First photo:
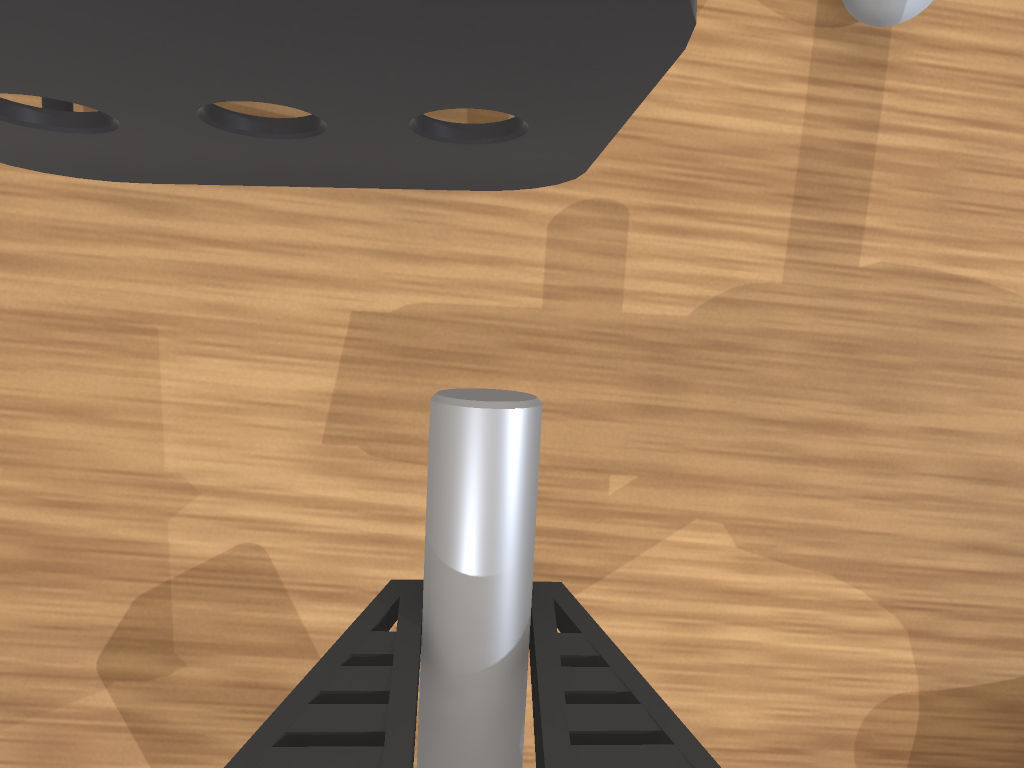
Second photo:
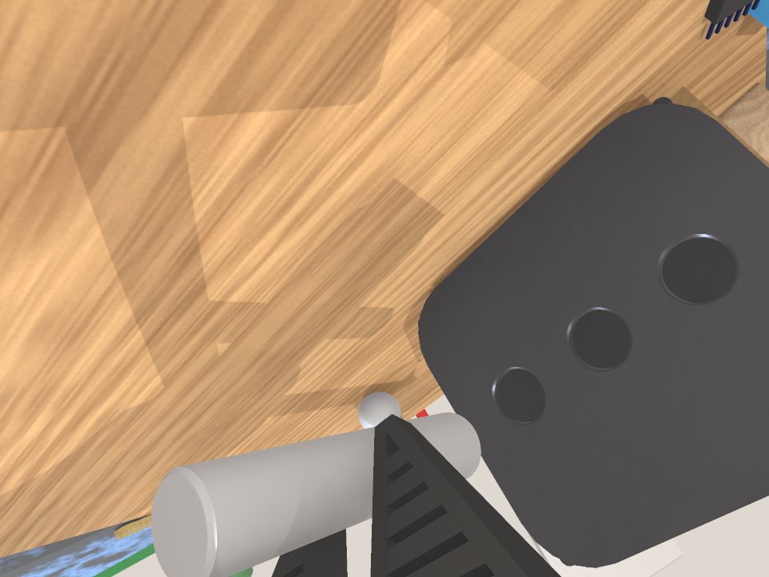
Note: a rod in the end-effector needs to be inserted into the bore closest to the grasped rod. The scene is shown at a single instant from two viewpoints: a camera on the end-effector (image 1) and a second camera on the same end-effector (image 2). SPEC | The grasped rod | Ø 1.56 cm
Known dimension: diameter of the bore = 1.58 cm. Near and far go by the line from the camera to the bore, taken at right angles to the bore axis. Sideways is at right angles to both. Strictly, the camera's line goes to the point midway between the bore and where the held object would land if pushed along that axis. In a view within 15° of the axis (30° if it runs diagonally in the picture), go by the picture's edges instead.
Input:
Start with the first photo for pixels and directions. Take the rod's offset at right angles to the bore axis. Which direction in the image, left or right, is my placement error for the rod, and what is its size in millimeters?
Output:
Right, 2.5 mm
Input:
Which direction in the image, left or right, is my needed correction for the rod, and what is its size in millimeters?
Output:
Left, 2.5 mm
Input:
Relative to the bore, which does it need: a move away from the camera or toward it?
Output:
away
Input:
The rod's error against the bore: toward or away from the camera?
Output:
Toward
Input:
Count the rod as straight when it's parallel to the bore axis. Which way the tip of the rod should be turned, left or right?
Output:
It should be turned to the left.
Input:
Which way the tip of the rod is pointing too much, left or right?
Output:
It points too much to the right.
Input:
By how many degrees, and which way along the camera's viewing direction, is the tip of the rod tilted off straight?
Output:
2° toward the camera
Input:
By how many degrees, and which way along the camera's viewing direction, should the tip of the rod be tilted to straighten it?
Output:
2° away from the camera
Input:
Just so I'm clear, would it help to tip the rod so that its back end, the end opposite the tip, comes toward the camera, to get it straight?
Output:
Yes
